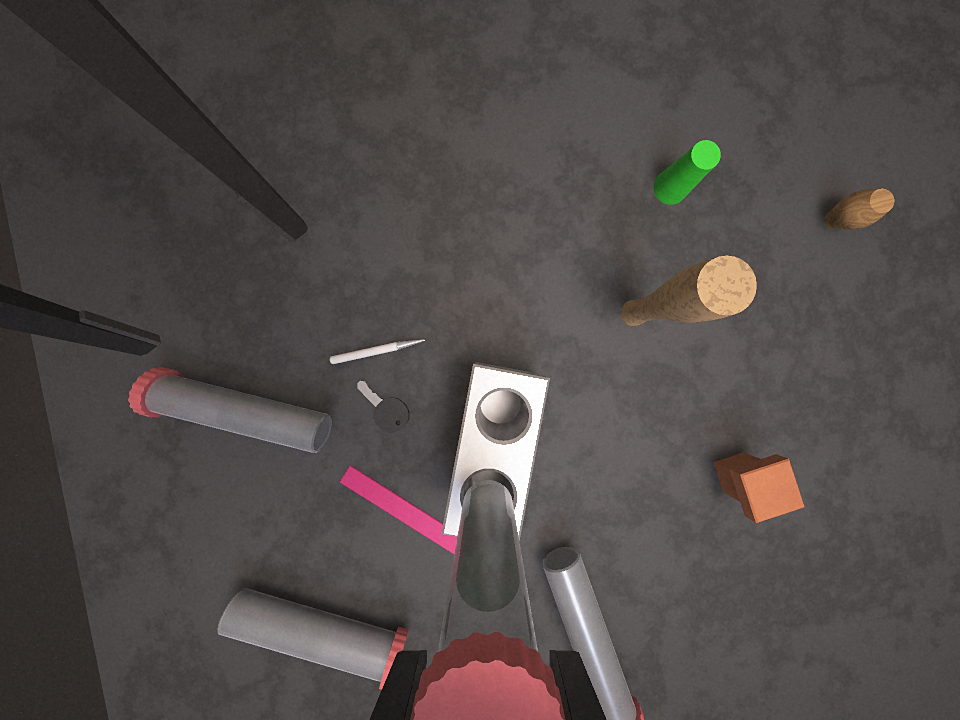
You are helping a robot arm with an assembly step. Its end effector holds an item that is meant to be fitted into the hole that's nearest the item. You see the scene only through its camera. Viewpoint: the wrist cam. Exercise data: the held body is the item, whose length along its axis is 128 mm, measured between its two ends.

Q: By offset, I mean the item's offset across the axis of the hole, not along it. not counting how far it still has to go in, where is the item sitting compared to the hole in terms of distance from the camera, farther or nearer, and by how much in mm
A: farther, 1.5 mm
